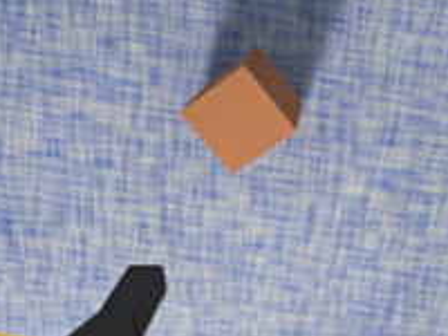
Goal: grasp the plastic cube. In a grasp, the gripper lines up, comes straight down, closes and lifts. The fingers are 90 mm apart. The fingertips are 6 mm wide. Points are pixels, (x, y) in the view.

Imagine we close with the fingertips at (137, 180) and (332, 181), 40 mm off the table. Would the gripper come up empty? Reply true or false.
true
